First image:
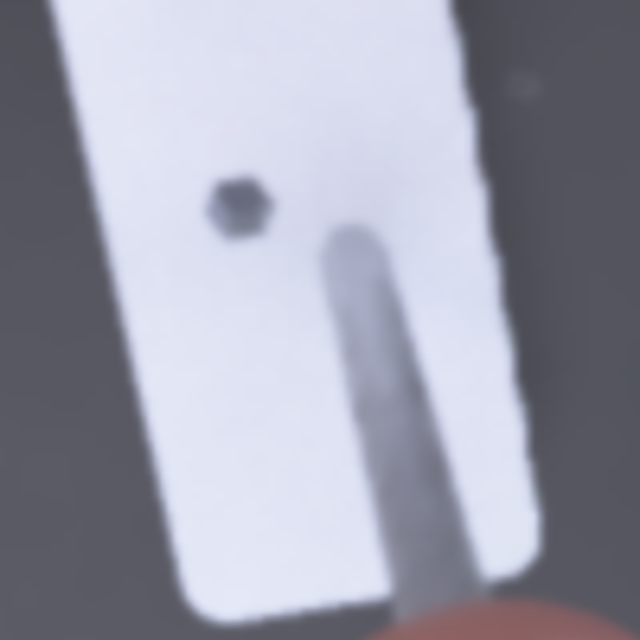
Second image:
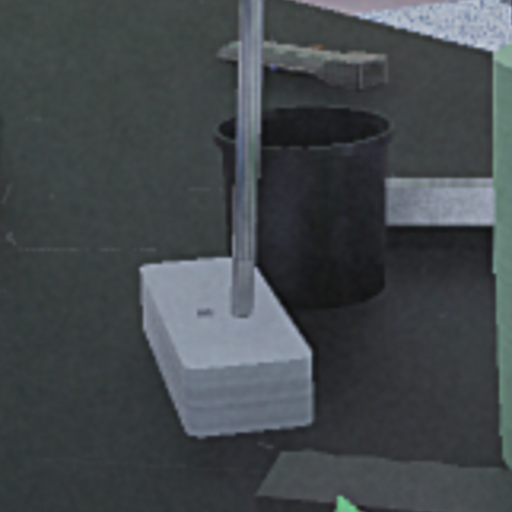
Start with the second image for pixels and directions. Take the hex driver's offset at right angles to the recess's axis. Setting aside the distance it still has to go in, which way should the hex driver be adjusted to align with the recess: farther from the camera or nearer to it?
Farther
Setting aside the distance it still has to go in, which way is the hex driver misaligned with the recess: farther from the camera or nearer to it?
Nearer
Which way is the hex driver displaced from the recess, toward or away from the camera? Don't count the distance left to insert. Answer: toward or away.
toward
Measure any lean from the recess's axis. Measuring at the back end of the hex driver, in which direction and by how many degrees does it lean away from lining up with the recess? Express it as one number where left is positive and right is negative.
-4°
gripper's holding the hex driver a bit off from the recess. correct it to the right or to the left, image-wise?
to the left
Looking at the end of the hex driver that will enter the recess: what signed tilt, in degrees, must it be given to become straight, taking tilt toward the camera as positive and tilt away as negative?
-5°
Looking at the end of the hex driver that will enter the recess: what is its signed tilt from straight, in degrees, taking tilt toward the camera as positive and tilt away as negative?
5°
